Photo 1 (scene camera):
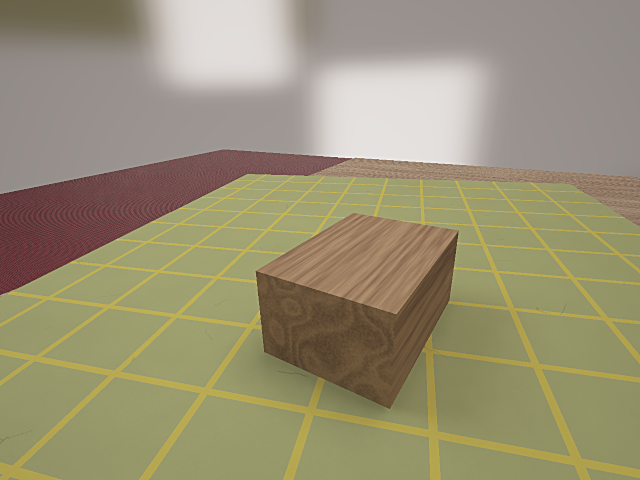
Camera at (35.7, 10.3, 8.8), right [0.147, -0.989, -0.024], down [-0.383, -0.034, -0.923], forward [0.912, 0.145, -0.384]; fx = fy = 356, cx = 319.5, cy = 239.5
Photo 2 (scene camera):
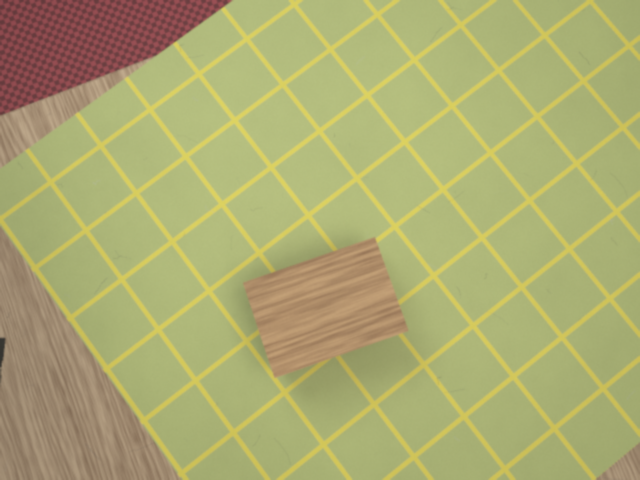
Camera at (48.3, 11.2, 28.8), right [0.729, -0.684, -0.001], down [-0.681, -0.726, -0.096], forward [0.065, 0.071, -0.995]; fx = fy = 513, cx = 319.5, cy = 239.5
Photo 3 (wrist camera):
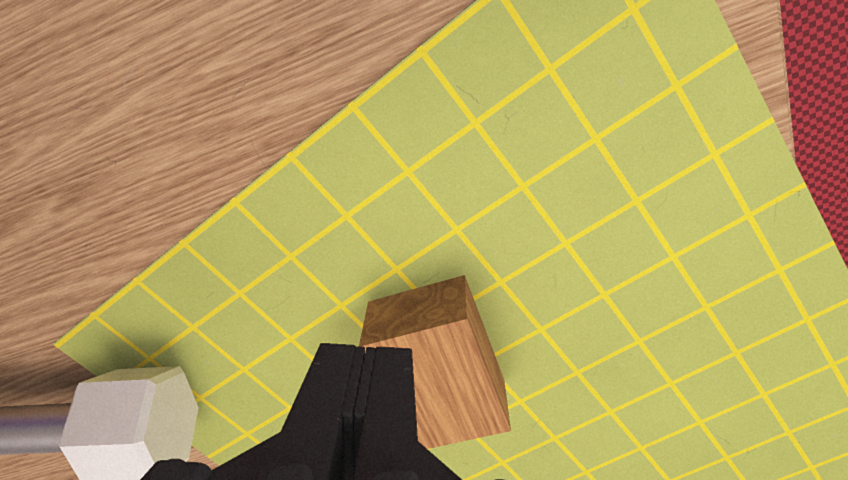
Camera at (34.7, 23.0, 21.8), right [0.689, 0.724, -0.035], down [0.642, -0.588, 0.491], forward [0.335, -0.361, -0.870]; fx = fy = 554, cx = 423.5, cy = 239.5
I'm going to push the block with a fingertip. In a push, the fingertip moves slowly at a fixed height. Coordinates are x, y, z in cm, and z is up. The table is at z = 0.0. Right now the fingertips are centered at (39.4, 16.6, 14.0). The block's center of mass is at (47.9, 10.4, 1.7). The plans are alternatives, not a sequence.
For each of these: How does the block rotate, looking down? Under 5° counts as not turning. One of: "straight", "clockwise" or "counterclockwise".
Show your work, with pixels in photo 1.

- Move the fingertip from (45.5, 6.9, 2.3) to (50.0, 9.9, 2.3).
Center of mass: (367, 287)
Path: (482, 315) to (382, 251)
Looking along the push, its line passes 1.6 cm right of the center of mass.
Pushing on the right turns it counterclockwise.
Answer: counterclockwise

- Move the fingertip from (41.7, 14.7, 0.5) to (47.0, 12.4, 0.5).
Center of mass: (367, 287)
Path: (196, 435) to (315, 322)
Looking along the push, its line passes 1.4 cm left of the center of mass.
Pushing on the left turns it clockwise.
Answer: clockwise
